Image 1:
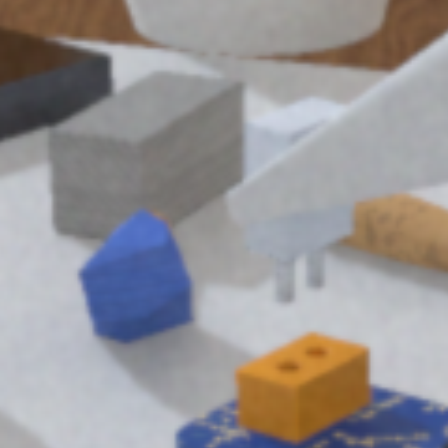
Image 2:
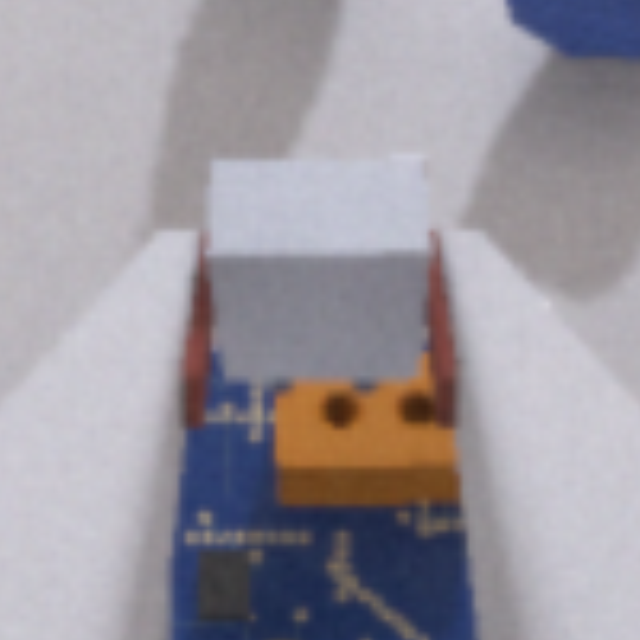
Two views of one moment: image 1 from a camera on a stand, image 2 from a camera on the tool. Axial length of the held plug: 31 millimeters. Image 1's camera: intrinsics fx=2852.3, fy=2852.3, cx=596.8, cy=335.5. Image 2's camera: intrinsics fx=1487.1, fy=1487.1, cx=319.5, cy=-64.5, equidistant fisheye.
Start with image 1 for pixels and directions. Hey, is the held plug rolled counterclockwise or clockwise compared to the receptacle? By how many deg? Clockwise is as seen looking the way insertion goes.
Clockwise, 1 deg
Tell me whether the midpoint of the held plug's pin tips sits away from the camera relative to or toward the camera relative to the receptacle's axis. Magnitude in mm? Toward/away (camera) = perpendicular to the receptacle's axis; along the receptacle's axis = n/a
Toward, 7.4 mm
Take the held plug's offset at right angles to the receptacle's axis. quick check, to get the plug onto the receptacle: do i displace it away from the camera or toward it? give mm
away from the camera, 7.4 mm
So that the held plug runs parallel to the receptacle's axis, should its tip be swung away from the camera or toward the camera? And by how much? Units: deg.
Toward, 2 deg
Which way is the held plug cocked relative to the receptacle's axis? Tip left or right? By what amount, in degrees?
Left, 2 deg
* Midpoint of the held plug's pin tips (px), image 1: [299, 293]
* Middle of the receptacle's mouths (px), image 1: [303, 358]
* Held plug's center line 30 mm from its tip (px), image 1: [300, 121]
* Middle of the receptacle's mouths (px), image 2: [378, 409]
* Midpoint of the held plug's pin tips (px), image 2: [322, 380]
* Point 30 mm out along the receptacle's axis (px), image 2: [388, 255]
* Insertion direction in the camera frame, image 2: [0.00, 0.71, 0.70]
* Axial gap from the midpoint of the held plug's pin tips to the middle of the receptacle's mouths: 14.8 mm
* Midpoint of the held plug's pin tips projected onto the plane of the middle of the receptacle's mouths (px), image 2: [322, 447]
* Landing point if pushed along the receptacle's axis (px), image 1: [301, 375]
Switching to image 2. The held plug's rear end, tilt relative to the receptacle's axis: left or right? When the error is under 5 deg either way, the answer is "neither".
neither
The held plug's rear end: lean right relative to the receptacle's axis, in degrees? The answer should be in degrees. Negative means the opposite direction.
0
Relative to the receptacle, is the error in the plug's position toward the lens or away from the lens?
Toward the lens
